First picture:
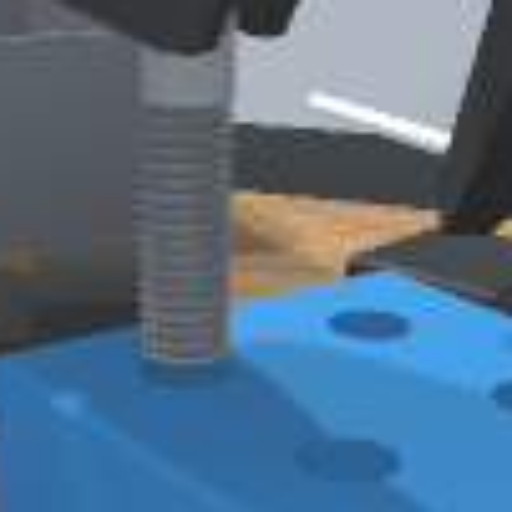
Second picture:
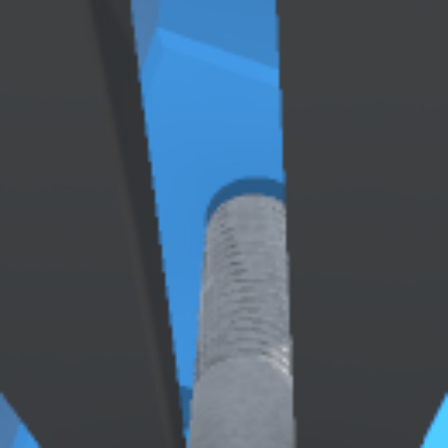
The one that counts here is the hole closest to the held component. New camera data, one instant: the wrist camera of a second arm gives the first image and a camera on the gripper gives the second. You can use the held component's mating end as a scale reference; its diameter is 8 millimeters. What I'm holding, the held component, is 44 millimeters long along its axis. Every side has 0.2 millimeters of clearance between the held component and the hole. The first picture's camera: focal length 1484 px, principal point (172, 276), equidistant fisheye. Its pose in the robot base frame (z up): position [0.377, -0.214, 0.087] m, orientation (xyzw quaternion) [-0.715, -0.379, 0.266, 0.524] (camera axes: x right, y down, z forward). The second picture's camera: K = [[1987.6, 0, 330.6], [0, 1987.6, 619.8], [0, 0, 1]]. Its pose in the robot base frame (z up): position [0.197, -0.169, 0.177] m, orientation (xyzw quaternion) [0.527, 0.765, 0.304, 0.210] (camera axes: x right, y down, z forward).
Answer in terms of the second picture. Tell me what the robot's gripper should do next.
It's lined up and straight, so guide it straight in.
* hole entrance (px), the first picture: (184, 370)
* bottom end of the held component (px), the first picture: (184, 350)
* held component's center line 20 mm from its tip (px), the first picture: (187, 121)
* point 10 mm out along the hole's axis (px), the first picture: (186, 260)
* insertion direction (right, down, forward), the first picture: [-0.02, 0.95, 0.31]
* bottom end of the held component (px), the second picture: (255, 235)
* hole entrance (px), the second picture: (256, 222)
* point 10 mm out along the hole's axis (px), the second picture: (253, 292)
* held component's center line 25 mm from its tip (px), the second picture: (245, 427)
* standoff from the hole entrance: 2 mm
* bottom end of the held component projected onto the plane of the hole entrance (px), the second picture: (255, 222)
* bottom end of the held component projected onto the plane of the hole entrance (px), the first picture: (184, 370)
